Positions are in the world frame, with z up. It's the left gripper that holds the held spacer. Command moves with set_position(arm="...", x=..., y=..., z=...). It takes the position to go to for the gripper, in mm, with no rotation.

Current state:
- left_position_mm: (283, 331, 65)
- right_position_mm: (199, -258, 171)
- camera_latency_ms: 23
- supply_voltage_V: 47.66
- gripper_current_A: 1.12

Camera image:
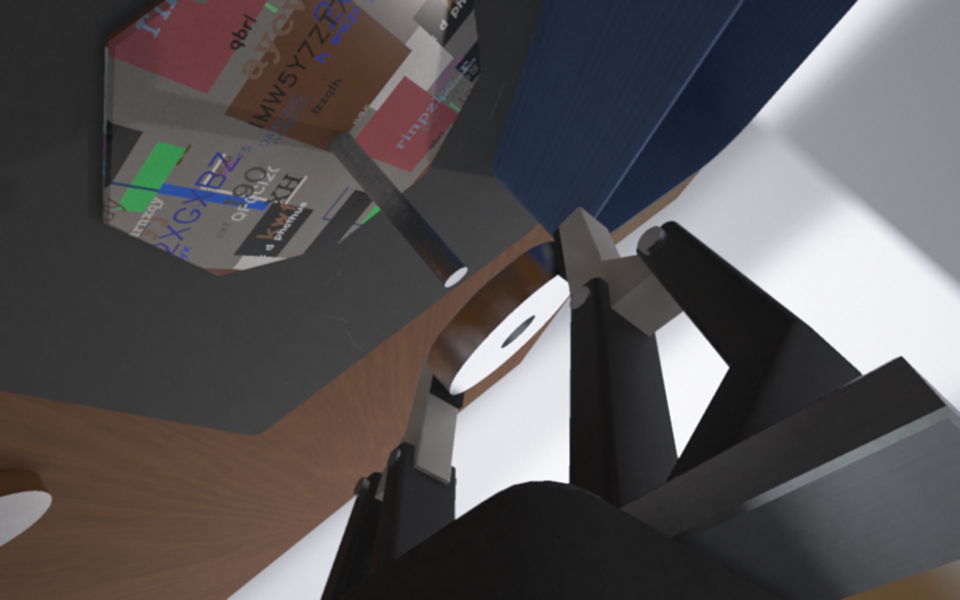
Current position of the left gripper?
(283, 331, 65)
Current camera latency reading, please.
23 ms
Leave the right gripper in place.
set_position(arm="right", x=199, y=-258, z=171)
